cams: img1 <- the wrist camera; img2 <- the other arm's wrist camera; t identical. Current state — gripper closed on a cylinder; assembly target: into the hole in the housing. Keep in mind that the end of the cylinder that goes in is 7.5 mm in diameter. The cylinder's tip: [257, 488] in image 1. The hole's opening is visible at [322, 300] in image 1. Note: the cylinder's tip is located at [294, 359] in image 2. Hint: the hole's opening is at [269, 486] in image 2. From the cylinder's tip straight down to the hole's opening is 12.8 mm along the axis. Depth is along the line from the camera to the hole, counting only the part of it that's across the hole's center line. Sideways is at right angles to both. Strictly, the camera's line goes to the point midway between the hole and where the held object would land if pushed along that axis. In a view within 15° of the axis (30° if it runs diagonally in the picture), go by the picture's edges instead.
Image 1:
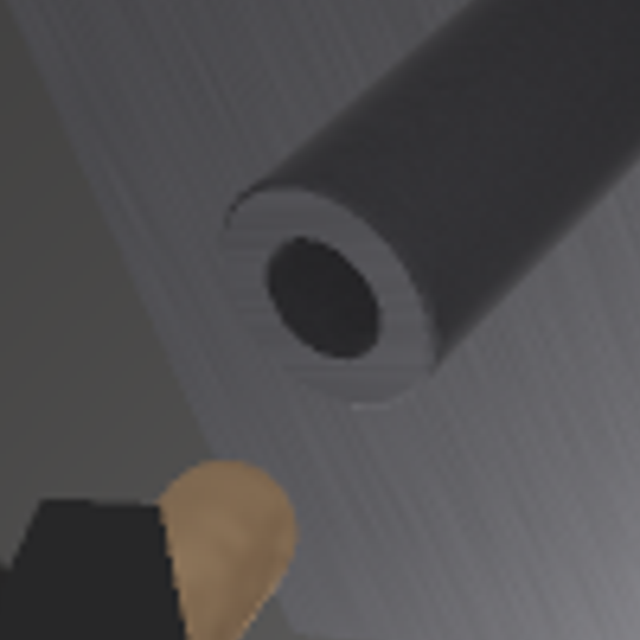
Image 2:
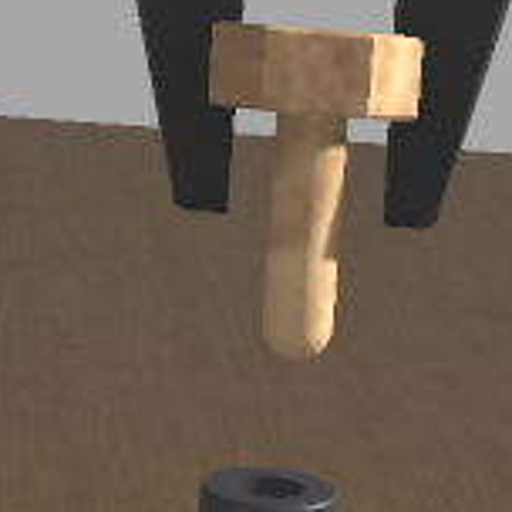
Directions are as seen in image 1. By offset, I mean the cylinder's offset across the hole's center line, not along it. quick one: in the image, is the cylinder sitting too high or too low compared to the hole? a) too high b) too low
b
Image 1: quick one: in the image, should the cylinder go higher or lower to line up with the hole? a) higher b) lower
a
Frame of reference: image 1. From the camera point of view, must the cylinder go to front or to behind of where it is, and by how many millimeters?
To behind, 0.8 mm
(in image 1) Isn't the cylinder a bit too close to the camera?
Yes
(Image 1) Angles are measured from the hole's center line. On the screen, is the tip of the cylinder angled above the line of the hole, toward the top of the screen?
Yes
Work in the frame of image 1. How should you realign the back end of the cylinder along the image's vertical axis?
Tilt it up
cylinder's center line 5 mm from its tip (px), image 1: [213, 548]
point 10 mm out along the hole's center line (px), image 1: [217, 397]
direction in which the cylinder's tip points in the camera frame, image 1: [0.45, -0.69, 0.58]
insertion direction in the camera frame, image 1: [0.56, -0.63, 0.53]
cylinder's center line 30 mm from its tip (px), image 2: [315, 71]
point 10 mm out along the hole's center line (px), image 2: [277, 395]
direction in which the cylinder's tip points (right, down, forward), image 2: [-0.08, 0.98, 0.20]
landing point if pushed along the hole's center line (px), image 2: [284, 475]
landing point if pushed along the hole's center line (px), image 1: [389, 358]
